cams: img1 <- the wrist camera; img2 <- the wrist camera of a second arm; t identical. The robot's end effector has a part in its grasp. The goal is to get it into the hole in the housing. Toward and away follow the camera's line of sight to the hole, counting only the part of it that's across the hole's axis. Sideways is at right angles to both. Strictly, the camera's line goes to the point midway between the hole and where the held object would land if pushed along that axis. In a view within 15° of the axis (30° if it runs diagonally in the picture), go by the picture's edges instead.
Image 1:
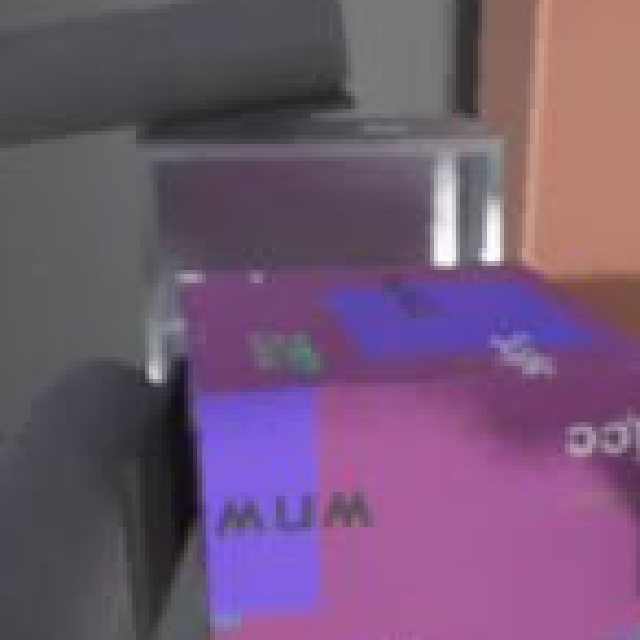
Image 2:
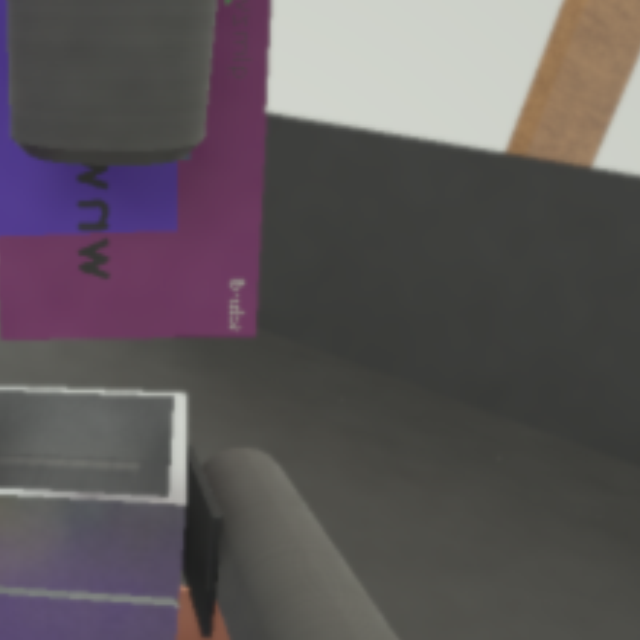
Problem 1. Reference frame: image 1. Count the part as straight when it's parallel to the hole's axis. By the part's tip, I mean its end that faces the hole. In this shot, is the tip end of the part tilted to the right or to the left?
It's tilted to the left.
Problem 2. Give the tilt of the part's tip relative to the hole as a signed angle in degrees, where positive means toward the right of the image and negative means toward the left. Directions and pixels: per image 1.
-3°
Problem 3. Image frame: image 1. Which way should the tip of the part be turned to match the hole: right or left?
Right
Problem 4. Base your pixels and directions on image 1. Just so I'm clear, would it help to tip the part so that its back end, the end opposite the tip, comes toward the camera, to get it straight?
No
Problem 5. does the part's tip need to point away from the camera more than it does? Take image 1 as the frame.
no
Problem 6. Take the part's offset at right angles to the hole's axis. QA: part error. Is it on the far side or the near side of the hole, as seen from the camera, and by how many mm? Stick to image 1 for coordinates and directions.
Far side, 9 mm
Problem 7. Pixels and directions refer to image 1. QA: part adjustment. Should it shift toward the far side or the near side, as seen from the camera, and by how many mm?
Near side, 9 mm
